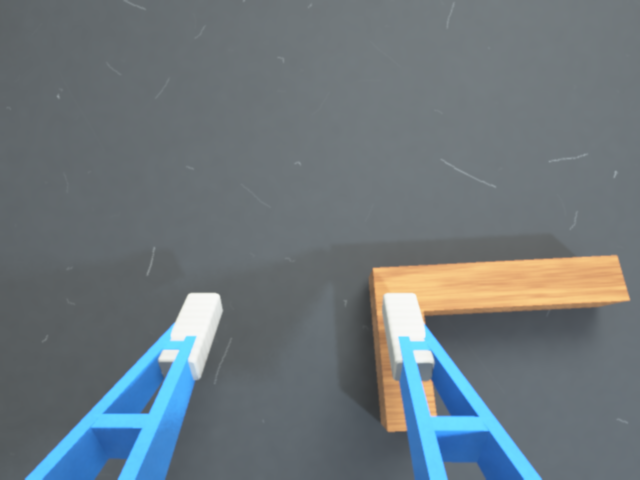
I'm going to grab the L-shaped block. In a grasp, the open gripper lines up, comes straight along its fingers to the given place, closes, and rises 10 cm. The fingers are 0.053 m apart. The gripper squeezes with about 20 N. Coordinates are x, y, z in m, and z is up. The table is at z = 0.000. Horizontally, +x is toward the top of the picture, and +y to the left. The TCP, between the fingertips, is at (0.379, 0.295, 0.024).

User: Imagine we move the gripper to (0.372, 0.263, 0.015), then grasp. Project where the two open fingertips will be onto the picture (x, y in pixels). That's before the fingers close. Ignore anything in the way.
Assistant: (318, 326) and (472, 326)

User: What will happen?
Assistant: It's held firmly, and lifts cleanly.
